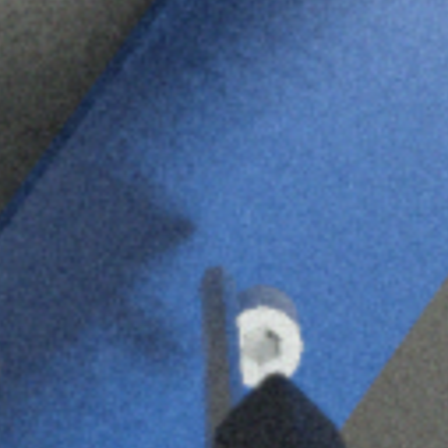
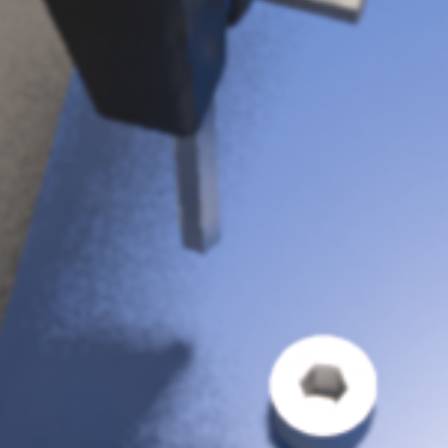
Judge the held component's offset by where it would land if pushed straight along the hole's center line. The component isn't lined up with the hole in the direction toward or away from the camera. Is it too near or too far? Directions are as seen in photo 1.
Too near
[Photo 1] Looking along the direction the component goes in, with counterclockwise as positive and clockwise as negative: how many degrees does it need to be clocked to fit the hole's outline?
9°
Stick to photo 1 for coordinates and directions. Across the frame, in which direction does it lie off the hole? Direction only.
left
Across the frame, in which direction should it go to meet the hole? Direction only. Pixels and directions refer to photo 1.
right
